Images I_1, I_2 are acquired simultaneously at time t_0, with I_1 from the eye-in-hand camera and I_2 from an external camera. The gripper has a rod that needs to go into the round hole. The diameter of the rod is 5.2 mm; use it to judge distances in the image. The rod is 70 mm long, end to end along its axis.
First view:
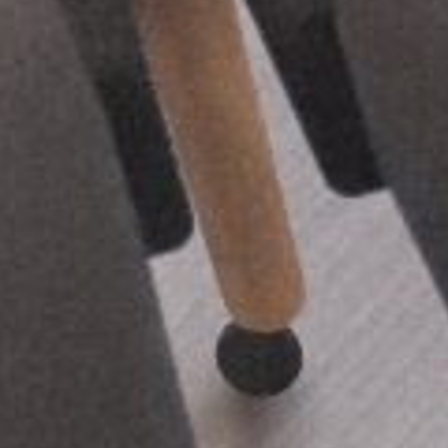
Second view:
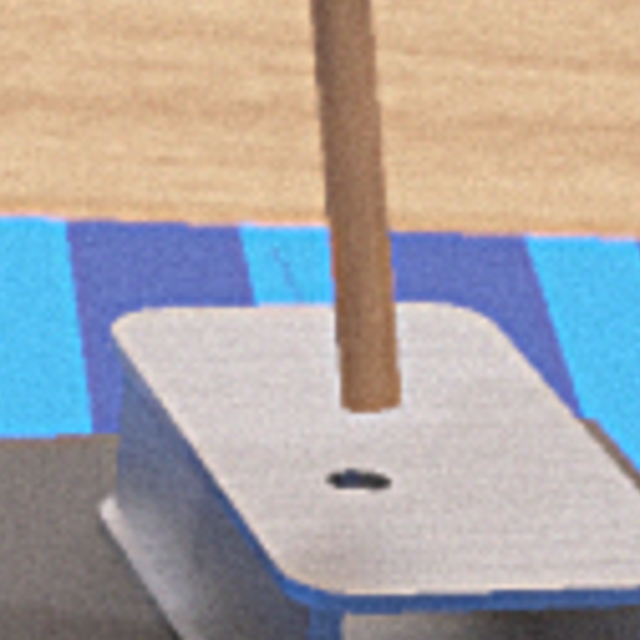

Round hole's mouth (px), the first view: (259, 354)
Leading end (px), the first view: (263, 291)
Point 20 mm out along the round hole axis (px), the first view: (272, 205)
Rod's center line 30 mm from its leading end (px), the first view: (197, 55)
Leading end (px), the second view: (371, 404)
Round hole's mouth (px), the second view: (358, 481)
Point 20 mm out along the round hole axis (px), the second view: (376, 262)
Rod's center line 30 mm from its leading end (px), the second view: (345, 65)
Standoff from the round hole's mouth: 6.8 mm
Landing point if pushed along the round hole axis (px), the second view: (365, 478)
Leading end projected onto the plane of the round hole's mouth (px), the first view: (259, 339)
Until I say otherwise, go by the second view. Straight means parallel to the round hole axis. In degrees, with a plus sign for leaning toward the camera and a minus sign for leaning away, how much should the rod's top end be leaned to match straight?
+3°
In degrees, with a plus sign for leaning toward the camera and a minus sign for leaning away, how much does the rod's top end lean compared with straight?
-3°
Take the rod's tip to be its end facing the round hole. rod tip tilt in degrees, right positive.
9
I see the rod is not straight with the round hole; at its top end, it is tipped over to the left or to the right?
It is tipped to the left.
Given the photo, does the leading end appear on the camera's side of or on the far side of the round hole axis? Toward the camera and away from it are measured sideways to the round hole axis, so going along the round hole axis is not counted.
Far side
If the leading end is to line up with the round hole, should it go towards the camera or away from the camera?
Towards
